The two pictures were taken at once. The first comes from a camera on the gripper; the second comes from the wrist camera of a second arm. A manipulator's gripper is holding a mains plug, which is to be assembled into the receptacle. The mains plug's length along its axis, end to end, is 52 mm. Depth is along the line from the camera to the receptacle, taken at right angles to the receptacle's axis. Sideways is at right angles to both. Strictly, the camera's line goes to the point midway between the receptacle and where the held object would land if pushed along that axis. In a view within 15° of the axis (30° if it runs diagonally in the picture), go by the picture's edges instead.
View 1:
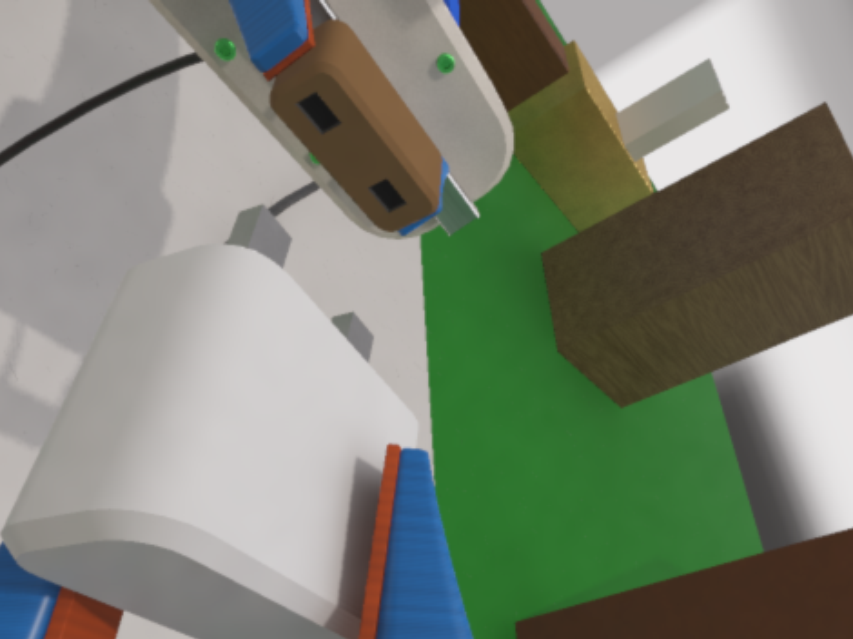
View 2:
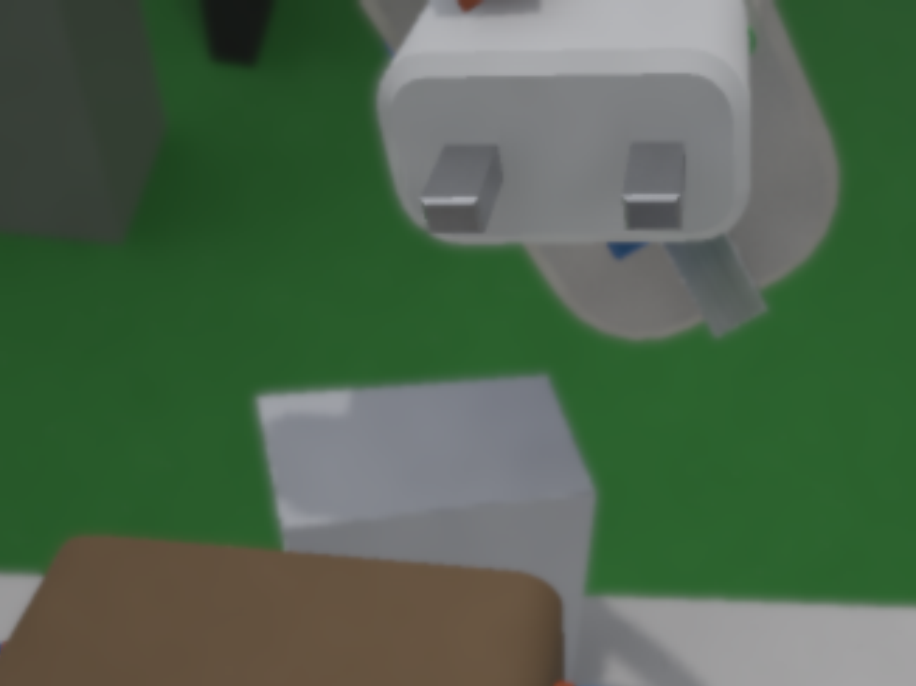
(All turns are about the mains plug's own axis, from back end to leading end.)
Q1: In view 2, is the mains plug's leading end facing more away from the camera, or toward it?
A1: Toward
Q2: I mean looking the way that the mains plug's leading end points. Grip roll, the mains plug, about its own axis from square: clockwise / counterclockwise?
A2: Counterclockwise
